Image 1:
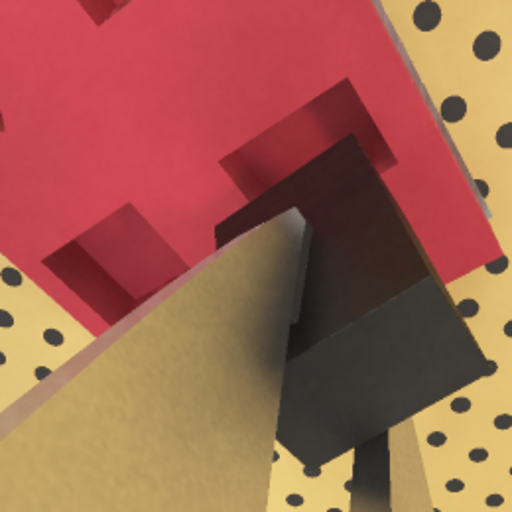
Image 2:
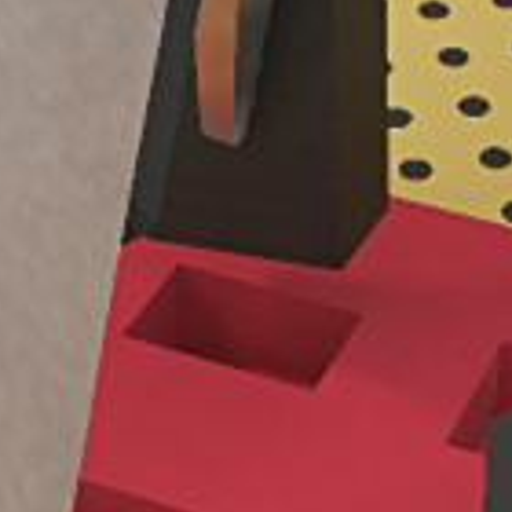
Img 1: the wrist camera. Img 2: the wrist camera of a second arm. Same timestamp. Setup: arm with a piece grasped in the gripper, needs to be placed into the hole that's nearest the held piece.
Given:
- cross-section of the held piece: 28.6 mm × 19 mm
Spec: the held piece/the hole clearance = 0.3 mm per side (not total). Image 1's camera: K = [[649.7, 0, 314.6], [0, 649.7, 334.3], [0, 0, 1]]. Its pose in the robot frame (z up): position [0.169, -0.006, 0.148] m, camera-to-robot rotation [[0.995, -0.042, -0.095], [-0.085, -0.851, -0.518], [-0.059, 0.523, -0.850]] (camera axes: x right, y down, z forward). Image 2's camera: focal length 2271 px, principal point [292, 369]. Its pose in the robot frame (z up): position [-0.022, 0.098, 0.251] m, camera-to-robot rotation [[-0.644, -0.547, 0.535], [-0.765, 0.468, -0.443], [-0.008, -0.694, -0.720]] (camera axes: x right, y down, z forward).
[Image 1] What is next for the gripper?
Tilt the piece's tail end 8° left, pivoting on its tip. Shift the piece 3.7 mm toward the camera. Then push it straight in.

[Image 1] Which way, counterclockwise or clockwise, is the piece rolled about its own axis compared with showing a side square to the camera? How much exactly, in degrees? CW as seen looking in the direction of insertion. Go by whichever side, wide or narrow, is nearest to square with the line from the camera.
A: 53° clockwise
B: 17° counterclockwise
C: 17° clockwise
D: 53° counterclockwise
B
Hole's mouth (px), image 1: [308, 162]
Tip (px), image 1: [311, 219]
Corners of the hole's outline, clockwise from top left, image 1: [217, 161], [347, 76], [398, 163], [275, 235]
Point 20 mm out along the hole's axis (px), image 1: [310, 212]
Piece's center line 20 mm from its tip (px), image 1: [331, 281]
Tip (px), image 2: [269, 224]
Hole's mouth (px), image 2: [243, 325]
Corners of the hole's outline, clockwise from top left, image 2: [178, 263], [364, 315], [313, 391], [121, 335]
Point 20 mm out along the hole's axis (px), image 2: [249, 207]
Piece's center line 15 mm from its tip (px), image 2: [265, 126]
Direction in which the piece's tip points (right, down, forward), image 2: [0.04, 0.85, 0.53]
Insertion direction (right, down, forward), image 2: [-0.05, 0.79, 0.61]
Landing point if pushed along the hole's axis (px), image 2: [264, 316]
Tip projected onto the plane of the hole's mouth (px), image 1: [309, 180]
